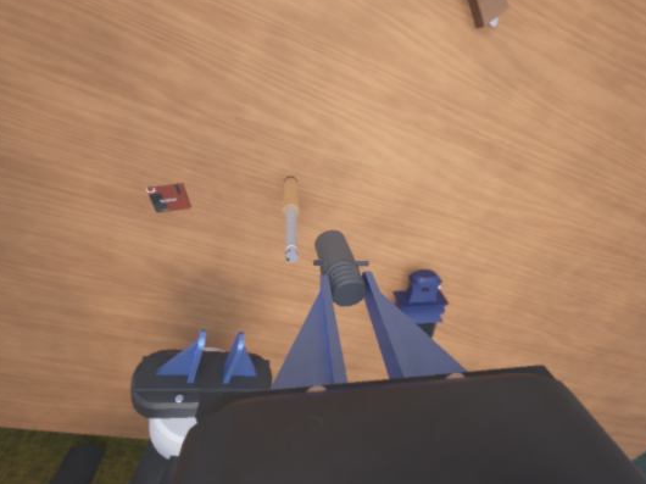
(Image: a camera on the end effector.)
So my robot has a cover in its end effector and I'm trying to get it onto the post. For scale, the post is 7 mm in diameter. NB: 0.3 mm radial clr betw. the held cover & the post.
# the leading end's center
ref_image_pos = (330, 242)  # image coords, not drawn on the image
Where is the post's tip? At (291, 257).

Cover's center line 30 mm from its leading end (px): (345, 284)
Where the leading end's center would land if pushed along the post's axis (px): (327, 231)
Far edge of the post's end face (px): (292, 262)
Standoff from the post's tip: 11.5 mm
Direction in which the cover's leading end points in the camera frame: [-0.21, -0.58, 0.79]
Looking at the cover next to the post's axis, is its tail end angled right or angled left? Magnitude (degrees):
Right, 5.8°
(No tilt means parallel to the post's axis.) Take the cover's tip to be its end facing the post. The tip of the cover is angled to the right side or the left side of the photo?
It is angled to the left side.
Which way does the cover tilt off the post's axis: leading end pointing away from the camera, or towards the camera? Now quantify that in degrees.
Towards, 6.9°
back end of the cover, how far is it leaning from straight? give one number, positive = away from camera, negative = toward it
+6.9°
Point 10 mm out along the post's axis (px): (291, 267)
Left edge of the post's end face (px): (285, 258)
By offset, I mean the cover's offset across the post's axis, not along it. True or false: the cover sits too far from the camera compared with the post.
False
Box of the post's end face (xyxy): [285, 252, 297, 262]
